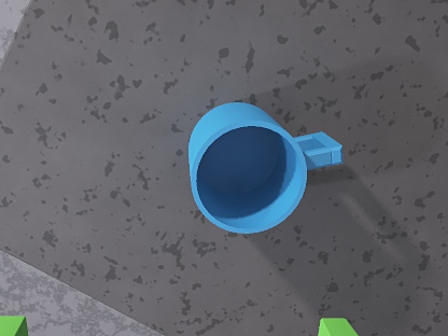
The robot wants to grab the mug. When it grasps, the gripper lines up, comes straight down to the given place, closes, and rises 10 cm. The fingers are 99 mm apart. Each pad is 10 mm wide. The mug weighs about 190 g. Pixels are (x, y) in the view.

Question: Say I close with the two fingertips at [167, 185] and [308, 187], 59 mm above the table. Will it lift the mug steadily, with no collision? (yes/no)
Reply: yes
